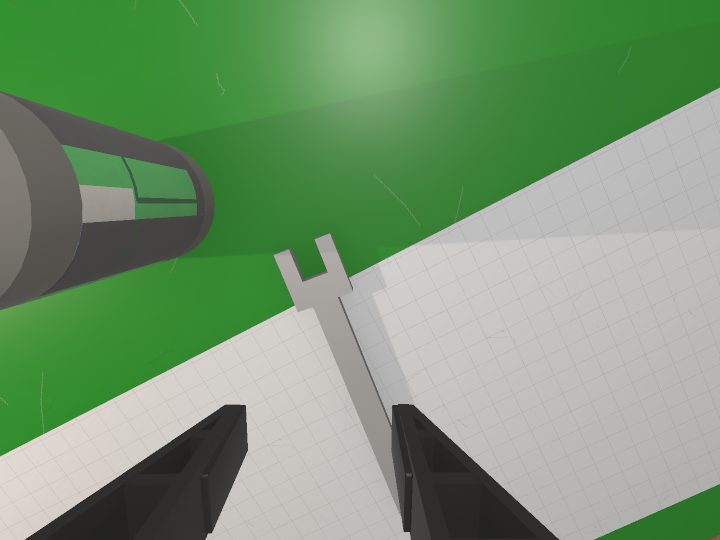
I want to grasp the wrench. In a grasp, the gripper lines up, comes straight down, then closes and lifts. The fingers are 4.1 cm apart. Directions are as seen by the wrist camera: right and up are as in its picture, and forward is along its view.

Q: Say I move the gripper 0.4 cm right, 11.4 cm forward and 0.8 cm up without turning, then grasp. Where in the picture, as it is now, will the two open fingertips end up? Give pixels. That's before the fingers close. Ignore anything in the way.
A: (311, 333) and (382, 333)

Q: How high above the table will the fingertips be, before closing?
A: 0.6 cm

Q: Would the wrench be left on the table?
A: No
